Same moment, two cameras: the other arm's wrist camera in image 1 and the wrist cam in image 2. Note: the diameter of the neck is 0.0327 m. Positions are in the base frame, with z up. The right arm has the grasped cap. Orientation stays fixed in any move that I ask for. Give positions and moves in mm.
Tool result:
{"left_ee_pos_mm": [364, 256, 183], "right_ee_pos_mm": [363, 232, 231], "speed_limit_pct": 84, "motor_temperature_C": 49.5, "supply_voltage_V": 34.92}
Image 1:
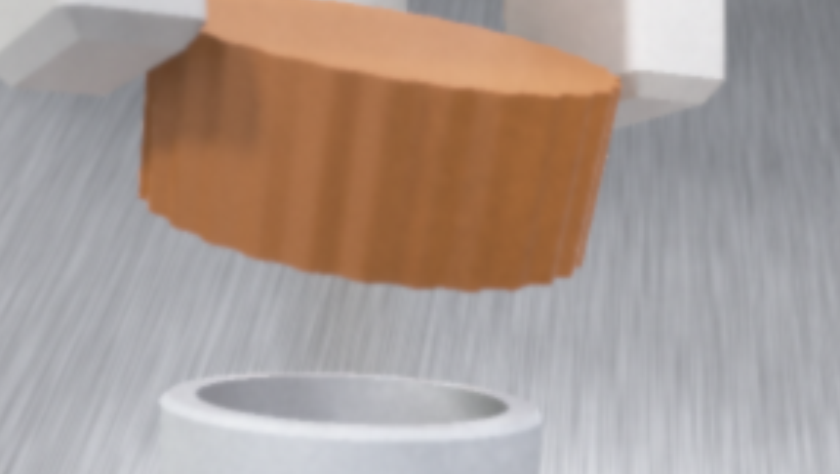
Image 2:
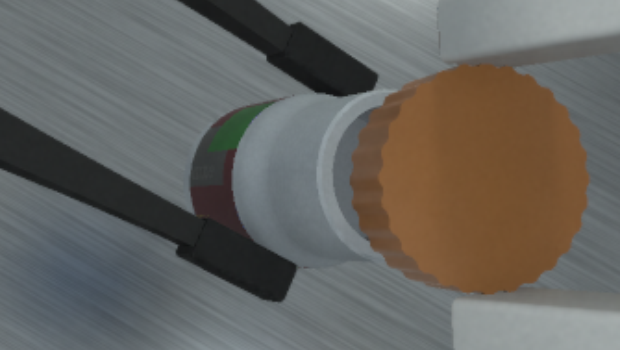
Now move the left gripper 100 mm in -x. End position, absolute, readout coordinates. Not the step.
[264, 256, 183]
